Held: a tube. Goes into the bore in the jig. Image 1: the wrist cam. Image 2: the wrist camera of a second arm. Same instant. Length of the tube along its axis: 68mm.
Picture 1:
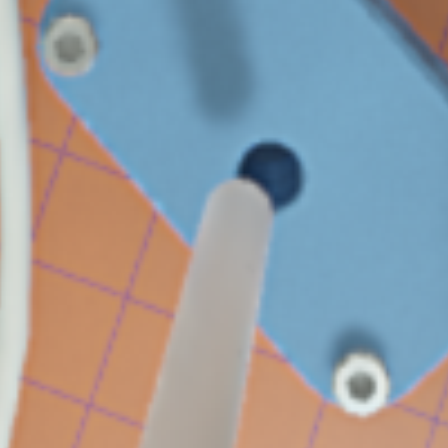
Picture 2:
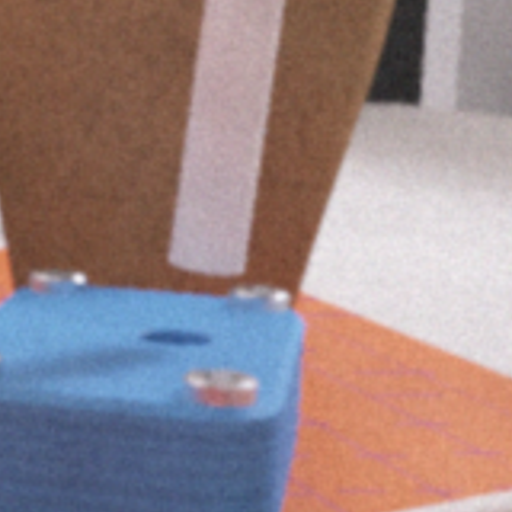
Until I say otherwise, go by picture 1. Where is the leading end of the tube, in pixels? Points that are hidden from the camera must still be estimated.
[238, 215]

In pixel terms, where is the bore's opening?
[270, 176]

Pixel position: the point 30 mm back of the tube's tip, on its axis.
[201, 385]

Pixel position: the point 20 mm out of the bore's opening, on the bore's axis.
[273, 265]

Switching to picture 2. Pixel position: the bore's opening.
[174, 337]

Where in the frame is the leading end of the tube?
[205, 264]

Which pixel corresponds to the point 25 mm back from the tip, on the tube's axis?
[240, 25]

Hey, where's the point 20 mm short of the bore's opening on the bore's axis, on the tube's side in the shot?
[185, 149]

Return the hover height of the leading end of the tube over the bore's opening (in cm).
0.83 cm

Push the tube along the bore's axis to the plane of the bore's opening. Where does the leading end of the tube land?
[201, 343]

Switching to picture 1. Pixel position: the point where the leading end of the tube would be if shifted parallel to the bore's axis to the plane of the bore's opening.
[239, 181]

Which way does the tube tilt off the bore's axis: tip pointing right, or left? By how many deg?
right, 6 degrees

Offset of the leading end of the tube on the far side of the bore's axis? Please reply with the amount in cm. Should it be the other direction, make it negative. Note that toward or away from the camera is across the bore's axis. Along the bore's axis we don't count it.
+0.05

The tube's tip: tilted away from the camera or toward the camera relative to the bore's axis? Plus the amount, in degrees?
toward, 1 degree

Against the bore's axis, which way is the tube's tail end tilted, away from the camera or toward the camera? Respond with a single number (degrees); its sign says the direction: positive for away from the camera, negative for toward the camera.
+1

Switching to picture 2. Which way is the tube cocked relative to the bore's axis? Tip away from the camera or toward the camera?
away

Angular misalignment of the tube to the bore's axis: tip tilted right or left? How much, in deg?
left, 5 degrees
